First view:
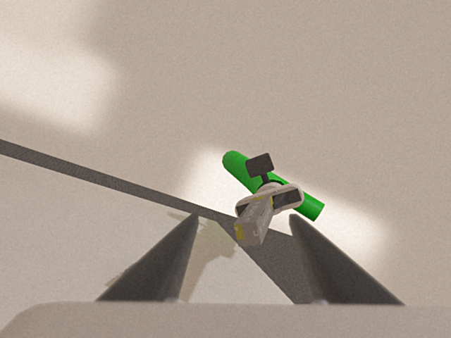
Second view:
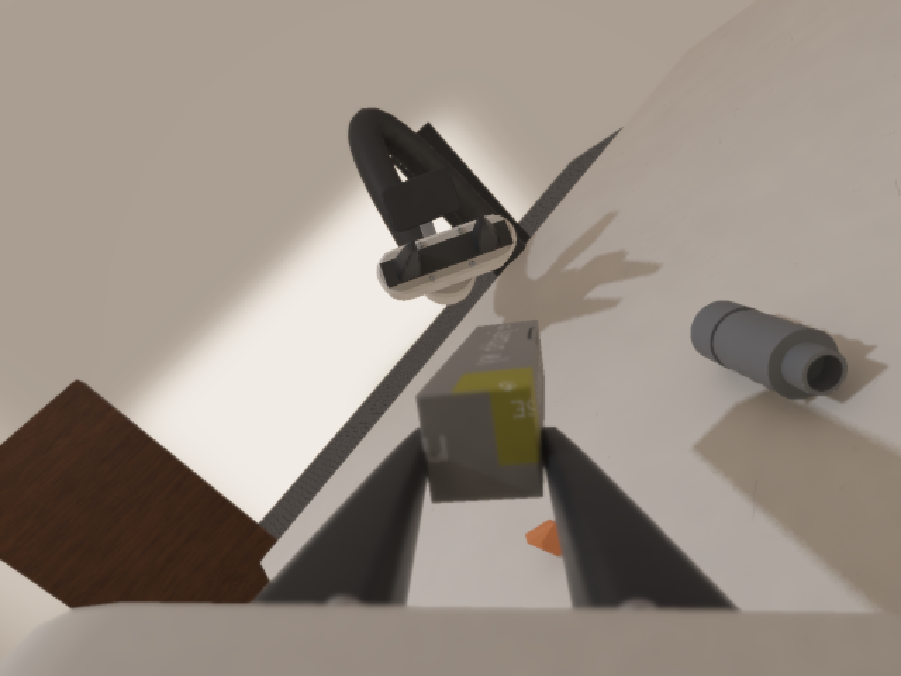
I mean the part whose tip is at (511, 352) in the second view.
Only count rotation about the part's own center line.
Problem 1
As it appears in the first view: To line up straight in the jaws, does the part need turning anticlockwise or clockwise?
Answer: Anticlockwise
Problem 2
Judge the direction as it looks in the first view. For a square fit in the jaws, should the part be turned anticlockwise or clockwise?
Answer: Anticlockwise
